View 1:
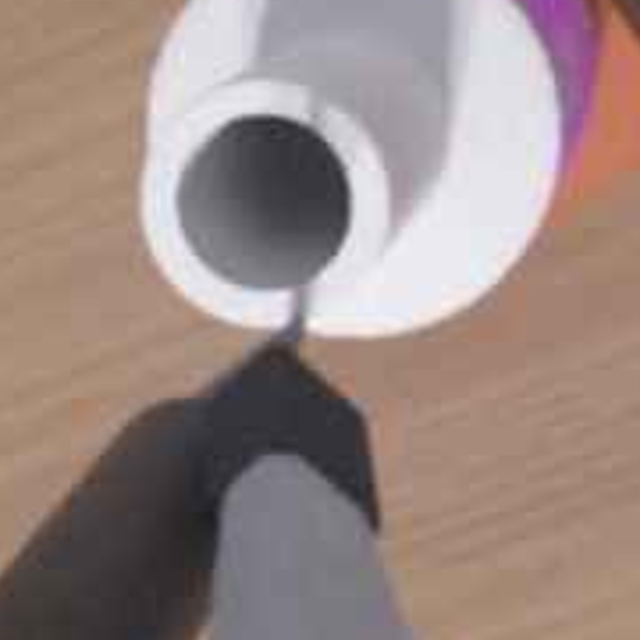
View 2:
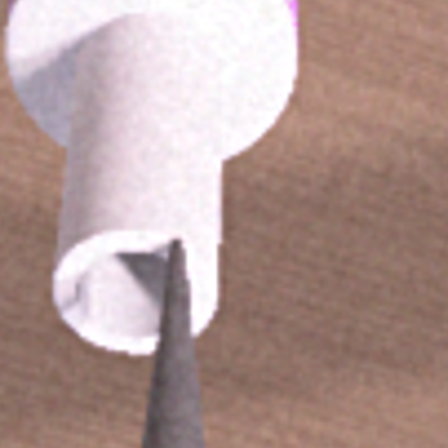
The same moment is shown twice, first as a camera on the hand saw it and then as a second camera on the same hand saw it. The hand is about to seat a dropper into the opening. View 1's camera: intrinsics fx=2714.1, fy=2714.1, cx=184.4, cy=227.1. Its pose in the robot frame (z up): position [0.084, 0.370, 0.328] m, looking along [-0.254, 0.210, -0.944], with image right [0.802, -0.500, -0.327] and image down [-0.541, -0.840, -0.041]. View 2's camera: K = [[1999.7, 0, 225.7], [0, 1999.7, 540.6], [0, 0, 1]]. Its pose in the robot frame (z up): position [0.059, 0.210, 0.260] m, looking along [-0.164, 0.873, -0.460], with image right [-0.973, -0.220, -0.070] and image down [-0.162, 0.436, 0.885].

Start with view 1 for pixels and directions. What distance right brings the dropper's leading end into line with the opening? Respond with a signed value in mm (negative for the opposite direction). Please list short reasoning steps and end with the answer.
Tip at [297, 325], opening at [263, 202]
Gap along the axis ≈ 0.2 mm
Pushed straight in, it lands at [298, 325]
Its miss has a component of 34.9 px right
Scale that way ≈ 12.33 px/mm
Offset = 34.9 / 12.33 = 2.8 mm
Answer: -2.8
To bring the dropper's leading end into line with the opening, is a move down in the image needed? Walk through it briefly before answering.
Tip at [297, 325], opening at [263, 202]
Gap along the axis ≈ 0.2 mm
Pushed straight in, it lands at [298, 325]
Its miss has a component of 121.2 px down in the image
Scale that way ≈ 12.32 px/mm
Offset = 121.2 / 12.32 = 9.8 mm
Answer: no
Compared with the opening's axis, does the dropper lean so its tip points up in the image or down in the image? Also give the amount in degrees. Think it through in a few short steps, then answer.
Tip at [297, 325]
50 mm back along its center line: [173, 503]
If it were straight, that would be at [166, 476]
The difference has a component of 27.0 px down in the image
At about 15.6 px/mm, that's 27.0 / 15.6 = 1.7 mm
Its back end leans asin(1.7 / 50) = 2° that way, so its tip points up in the image
Answer: up, 2 degrees
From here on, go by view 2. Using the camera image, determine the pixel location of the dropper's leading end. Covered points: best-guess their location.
[177, 243]
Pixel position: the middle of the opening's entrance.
[134, 295]
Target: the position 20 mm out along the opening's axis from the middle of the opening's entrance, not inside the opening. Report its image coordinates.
[126, 412]
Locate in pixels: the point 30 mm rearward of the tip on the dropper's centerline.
[173, 419]
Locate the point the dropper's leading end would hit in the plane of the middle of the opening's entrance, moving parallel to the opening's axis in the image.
[177, 242]
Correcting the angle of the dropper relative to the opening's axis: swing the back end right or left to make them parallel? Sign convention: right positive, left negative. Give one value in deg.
-1
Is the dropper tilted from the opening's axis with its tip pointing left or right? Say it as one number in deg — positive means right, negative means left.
-1
